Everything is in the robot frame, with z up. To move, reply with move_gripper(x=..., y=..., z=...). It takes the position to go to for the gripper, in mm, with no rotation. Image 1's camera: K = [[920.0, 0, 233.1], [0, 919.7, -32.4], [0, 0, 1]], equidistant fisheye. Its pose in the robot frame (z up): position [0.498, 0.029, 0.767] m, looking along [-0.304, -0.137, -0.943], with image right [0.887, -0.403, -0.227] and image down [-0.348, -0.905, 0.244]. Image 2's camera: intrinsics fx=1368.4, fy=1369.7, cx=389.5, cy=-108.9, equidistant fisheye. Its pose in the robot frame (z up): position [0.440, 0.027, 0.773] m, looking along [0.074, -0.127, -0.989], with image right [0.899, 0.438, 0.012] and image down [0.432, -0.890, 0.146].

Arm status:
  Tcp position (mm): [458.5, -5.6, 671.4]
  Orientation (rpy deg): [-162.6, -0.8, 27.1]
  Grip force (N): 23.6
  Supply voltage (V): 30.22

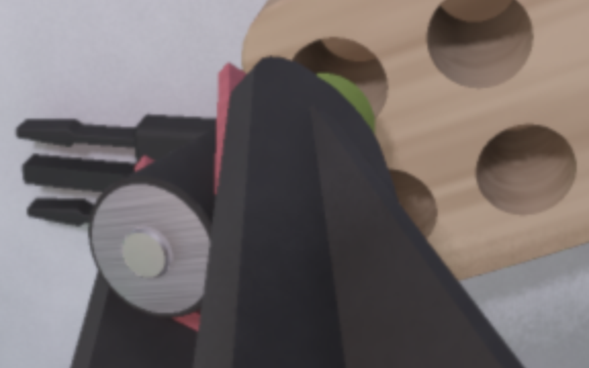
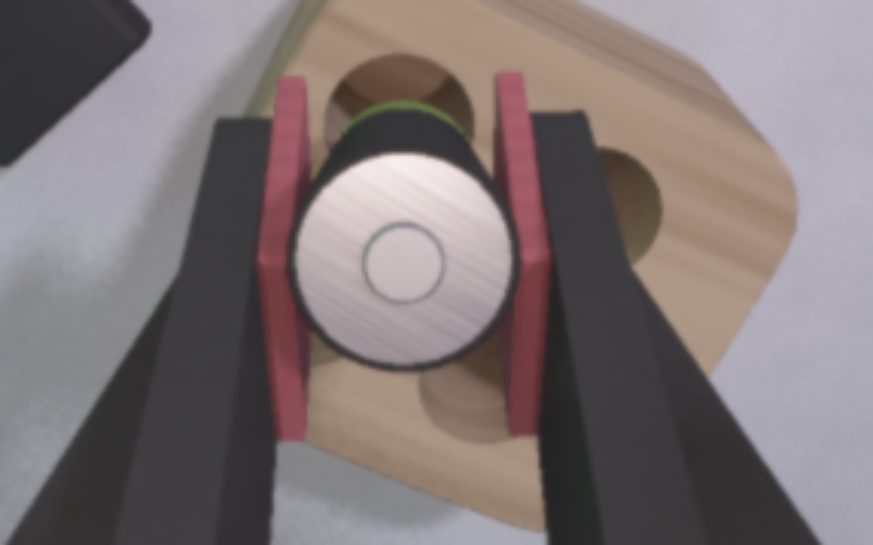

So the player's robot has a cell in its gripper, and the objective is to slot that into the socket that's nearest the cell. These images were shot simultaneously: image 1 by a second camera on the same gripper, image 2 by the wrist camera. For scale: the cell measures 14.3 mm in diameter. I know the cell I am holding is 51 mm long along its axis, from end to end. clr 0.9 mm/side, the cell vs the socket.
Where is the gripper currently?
[458.5, -5.6, 671.4]
